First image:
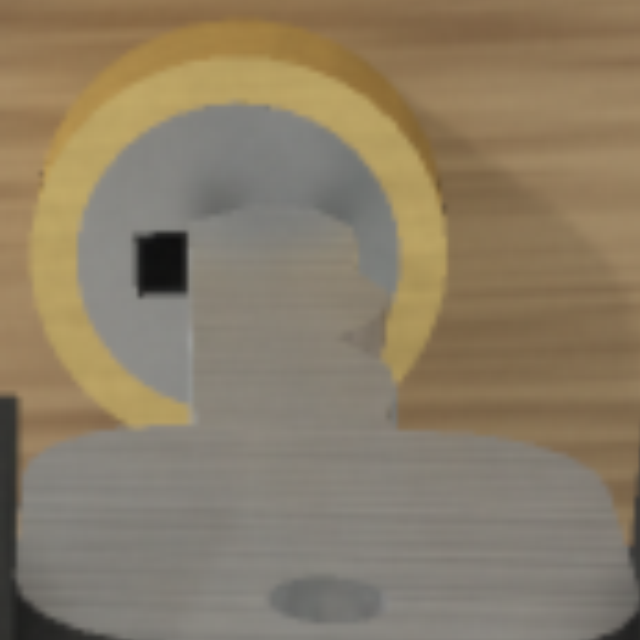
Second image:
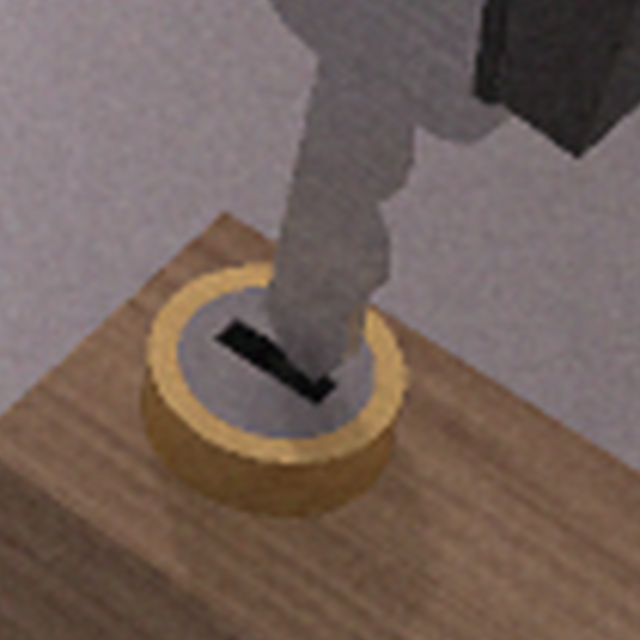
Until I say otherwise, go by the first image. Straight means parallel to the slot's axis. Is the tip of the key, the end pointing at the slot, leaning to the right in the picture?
No
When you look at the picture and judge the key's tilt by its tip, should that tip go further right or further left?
The tip should go further right.
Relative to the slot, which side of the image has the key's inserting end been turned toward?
Left
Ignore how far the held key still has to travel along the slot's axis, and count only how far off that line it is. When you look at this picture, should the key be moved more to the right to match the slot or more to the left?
left
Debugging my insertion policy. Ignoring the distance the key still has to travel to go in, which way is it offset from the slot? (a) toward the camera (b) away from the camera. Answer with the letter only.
a
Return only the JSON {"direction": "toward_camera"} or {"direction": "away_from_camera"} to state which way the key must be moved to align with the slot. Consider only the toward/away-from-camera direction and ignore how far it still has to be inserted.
{"direction": "away_from_camera"}
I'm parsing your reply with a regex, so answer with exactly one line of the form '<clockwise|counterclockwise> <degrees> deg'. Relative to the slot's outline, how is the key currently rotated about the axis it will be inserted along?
clockwise 4.8 deg
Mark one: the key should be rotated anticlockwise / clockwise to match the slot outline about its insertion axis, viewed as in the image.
anticlockwise
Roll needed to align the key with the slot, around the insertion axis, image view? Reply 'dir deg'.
ccw 4.8
